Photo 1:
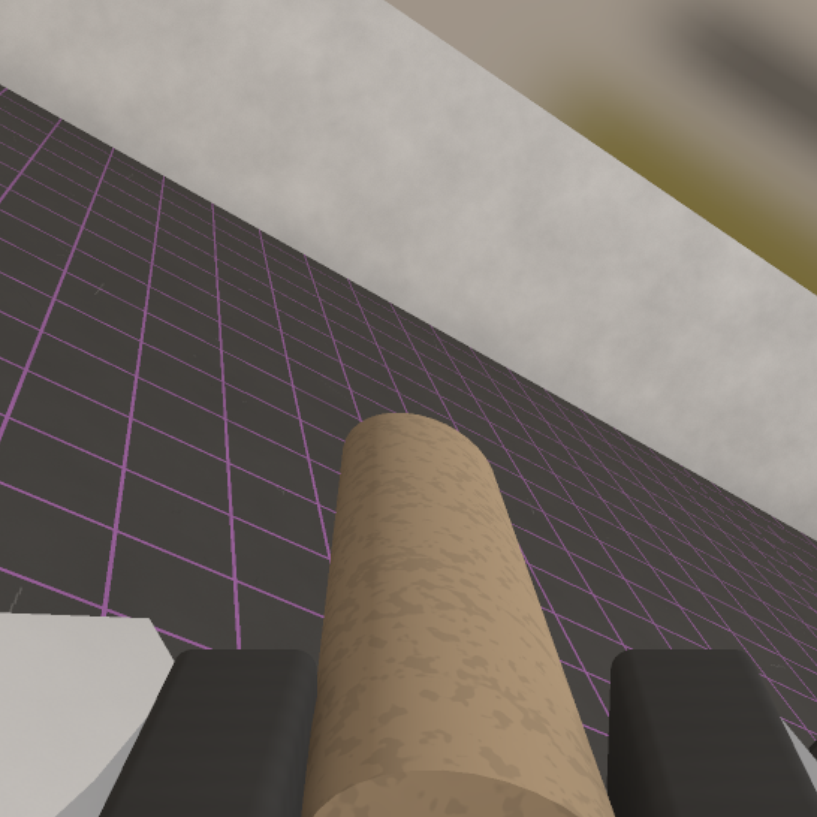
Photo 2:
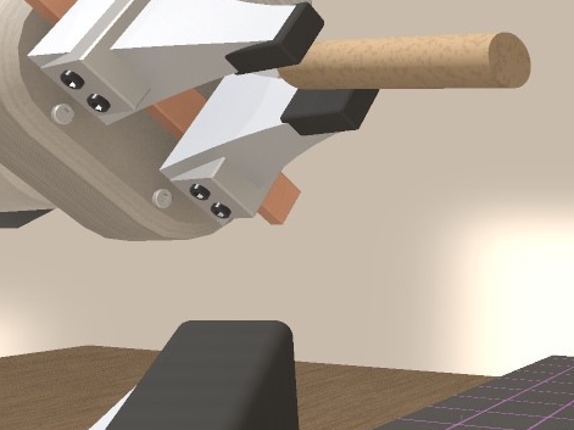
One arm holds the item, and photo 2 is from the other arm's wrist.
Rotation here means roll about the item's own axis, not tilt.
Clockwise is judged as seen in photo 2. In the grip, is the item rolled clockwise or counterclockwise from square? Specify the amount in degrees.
counterclockwise, 28°

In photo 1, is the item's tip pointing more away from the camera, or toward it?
away
